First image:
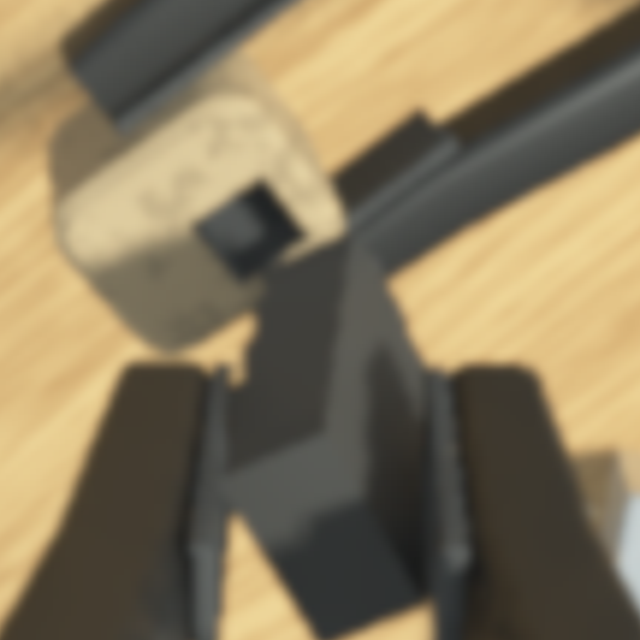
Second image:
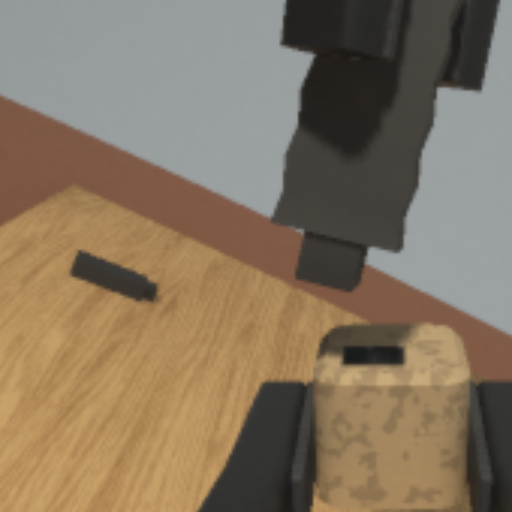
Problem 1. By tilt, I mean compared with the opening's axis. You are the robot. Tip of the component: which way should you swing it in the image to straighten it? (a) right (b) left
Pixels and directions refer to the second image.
a
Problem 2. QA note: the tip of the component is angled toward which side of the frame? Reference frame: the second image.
Left
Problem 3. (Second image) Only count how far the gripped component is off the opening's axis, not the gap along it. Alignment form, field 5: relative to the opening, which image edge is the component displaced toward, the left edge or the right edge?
Left edge
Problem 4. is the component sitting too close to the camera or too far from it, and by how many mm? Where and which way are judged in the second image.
too close to the camera, 5.8 mm
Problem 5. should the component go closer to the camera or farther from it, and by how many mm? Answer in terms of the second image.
farther from the camera, 5.8 mm
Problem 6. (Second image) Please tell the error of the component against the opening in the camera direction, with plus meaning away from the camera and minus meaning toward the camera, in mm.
-5.8 mm
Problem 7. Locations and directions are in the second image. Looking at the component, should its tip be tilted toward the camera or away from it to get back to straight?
away
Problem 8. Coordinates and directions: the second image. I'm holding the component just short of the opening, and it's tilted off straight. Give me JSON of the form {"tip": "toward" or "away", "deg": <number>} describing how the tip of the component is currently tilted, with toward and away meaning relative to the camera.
{"tip": "toward", "deg": 6}
